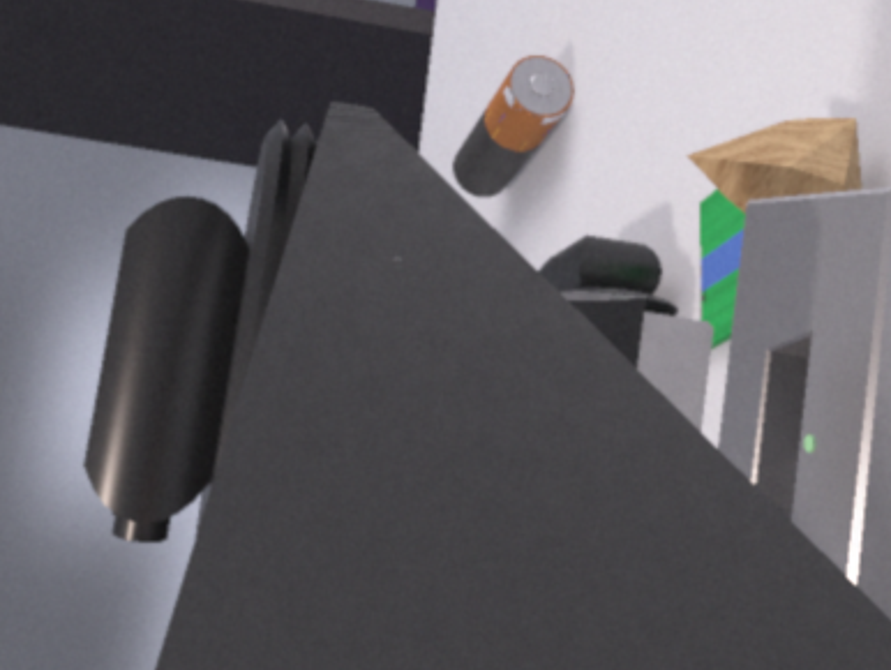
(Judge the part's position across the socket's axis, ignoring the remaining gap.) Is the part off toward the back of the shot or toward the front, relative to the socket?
Toward the back

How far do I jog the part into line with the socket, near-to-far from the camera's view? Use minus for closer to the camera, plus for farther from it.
-2.5 mm
